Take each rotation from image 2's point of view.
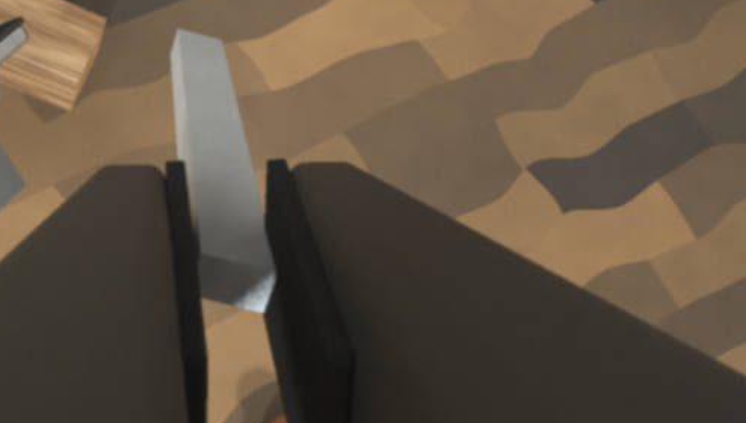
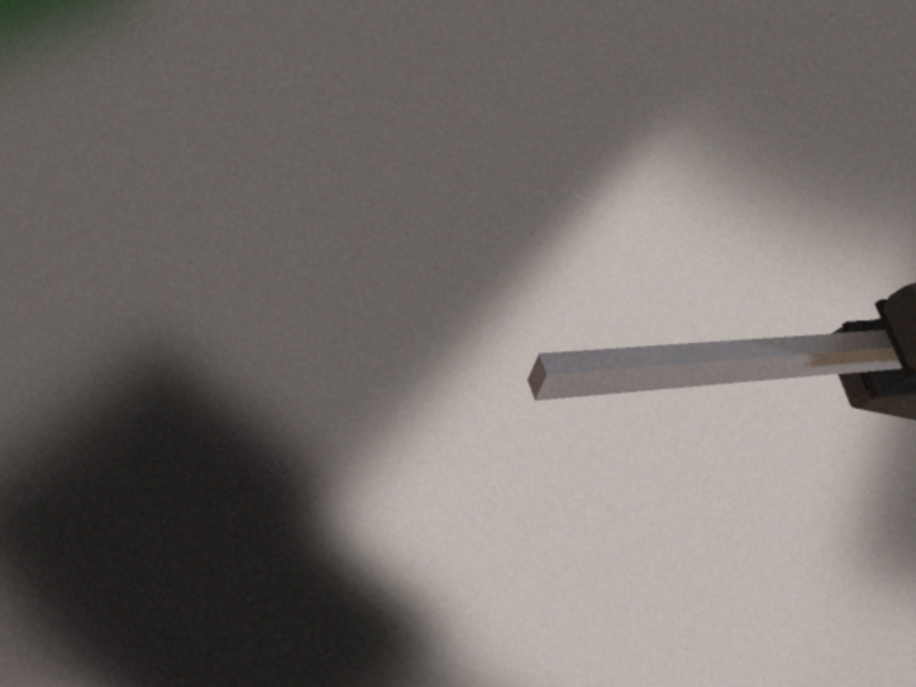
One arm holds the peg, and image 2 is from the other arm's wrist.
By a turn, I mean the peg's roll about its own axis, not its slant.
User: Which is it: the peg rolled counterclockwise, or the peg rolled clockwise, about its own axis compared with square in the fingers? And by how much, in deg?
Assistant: Counterclockwise, 15 deg
